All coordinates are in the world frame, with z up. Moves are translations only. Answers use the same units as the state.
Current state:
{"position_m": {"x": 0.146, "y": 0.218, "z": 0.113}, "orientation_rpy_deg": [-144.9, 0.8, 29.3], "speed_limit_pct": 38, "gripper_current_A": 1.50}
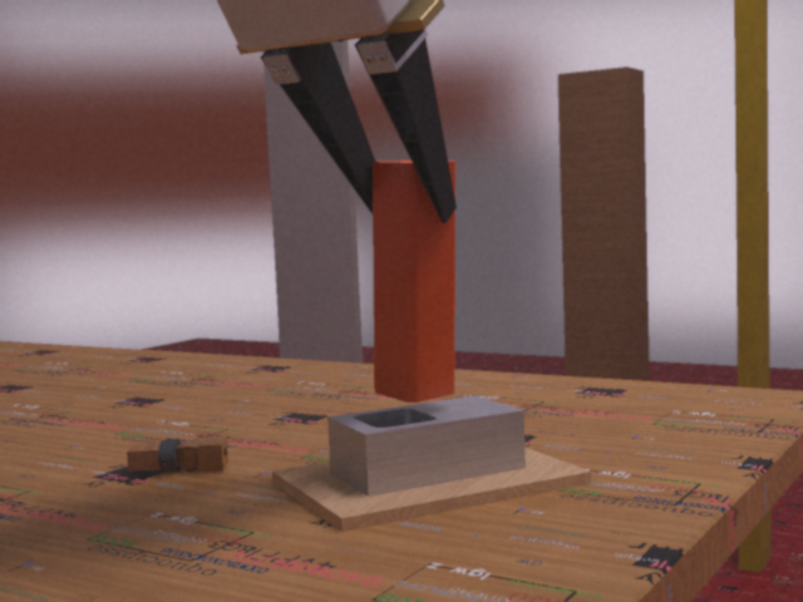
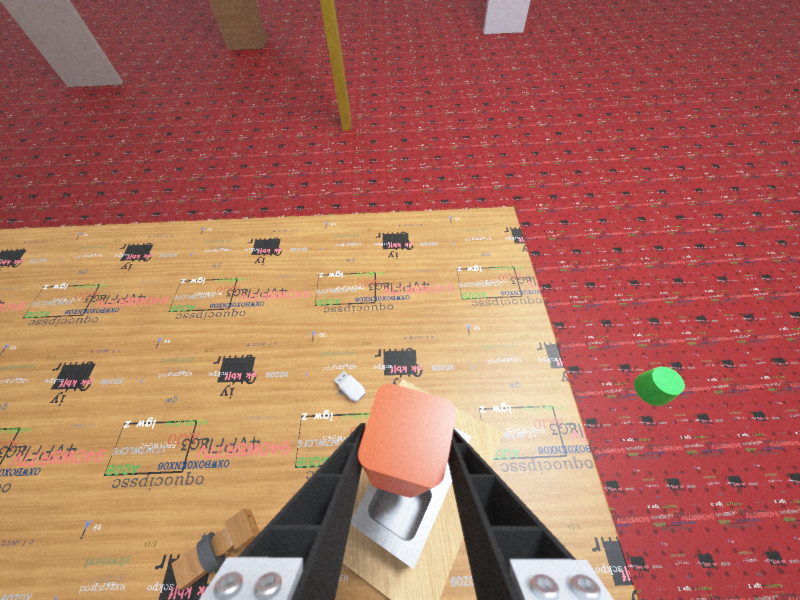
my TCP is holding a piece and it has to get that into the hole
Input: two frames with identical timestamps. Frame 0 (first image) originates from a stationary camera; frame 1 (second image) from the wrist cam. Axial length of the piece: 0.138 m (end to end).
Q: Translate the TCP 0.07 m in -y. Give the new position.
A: {"x": 0.146, "y": 0.148, "z": 0.113}

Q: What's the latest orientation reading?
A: [-144.9, 0.8, 29.3]
